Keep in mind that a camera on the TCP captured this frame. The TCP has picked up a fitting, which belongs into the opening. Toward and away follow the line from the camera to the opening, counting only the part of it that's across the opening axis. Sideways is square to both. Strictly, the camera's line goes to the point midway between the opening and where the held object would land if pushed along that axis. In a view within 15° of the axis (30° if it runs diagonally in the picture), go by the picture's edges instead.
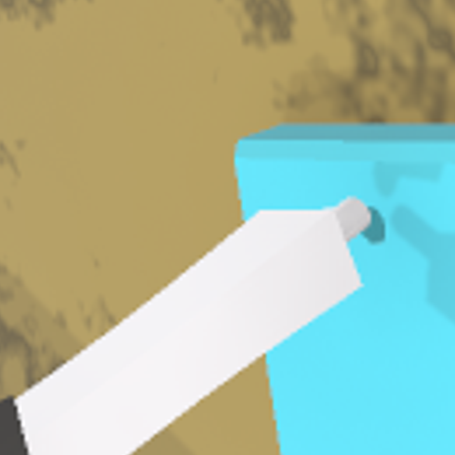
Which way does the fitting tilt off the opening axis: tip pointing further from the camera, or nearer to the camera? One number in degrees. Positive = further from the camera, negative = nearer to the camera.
1
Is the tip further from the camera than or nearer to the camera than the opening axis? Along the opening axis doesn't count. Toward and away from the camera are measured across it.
nearer
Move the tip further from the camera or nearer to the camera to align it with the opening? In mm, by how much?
further, 2.6 mm
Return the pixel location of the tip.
[357, 212]
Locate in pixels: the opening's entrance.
[371, 226]
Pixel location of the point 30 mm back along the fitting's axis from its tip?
[77, 423]
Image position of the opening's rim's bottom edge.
[378, 243]
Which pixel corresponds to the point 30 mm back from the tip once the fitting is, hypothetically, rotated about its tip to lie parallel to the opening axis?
[43, 357]
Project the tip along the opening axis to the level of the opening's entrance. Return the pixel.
[378, 202]
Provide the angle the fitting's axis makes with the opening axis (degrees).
12 deg
